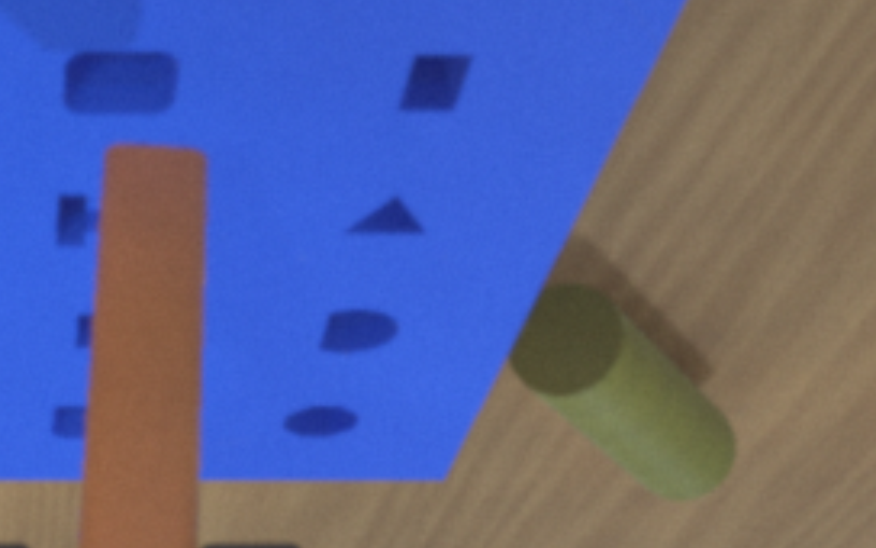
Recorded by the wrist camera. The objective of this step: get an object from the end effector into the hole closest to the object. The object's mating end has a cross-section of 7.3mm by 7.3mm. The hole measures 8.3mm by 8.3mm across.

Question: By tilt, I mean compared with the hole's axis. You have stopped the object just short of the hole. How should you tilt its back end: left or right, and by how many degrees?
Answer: Right, 4.9°
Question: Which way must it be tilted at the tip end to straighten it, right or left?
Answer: left
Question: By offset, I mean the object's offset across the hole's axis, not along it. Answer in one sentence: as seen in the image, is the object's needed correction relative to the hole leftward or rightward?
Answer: Its needed correction is leftward.
